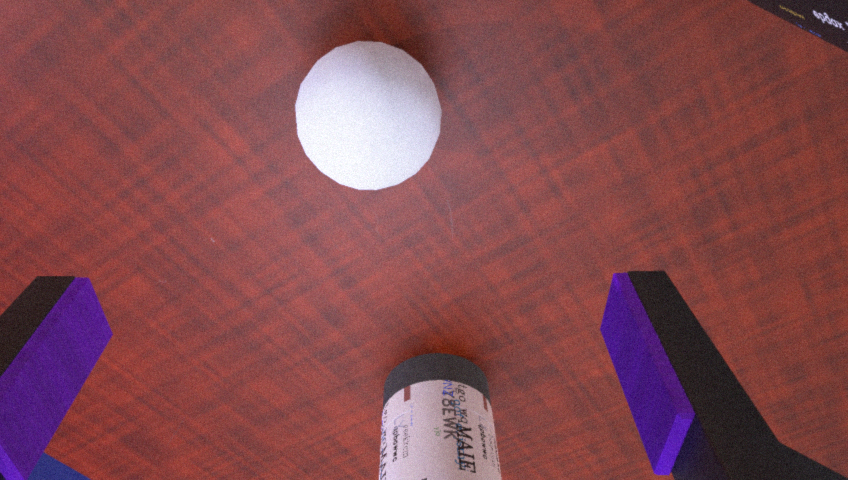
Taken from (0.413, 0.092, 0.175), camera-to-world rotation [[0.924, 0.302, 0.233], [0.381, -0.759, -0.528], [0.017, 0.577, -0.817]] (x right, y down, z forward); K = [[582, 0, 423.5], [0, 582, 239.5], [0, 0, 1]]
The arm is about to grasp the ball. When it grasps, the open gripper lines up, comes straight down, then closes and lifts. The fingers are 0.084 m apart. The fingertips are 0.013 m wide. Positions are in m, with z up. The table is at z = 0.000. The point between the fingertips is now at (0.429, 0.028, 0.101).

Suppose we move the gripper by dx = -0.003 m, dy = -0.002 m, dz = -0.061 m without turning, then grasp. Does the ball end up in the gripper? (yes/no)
no
